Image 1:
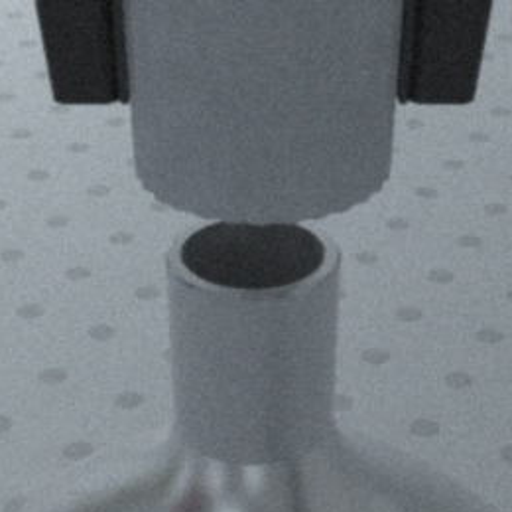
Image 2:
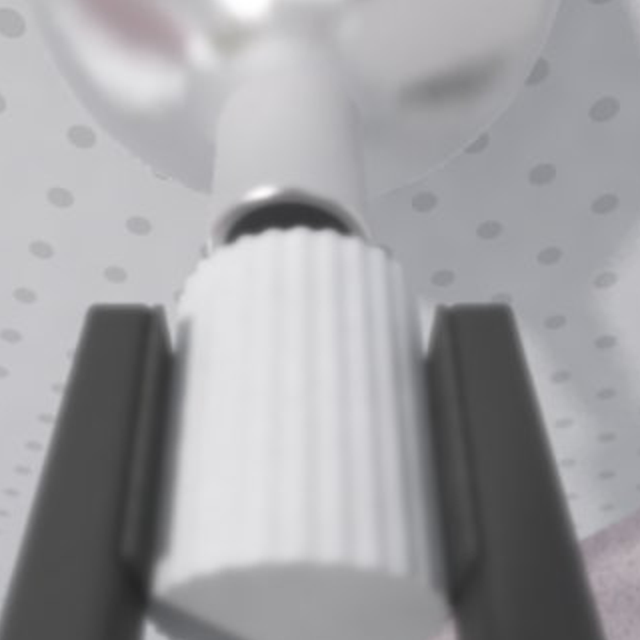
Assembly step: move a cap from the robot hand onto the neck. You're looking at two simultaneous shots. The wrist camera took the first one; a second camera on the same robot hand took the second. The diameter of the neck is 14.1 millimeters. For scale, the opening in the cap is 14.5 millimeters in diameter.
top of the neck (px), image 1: (252, 251)
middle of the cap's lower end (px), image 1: (262, 164)
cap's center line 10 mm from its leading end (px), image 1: (262, 25)
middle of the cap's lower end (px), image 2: (299, 316)
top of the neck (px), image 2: (289, 253)
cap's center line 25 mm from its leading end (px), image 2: (298, 613)
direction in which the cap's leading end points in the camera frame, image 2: [0.00, -0.83, 0.55]
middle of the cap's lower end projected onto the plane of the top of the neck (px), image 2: (299, 253)
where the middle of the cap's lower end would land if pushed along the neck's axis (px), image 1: (263, 251)
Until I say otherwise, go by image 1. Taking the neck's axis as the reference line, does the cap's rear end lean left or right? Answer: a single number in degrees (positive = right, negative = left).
0
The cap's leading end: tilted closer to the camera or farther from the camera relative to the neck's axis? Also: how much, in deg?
0 deg
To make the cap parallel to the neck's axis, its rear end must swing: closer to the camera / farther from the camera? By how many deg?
0 deg
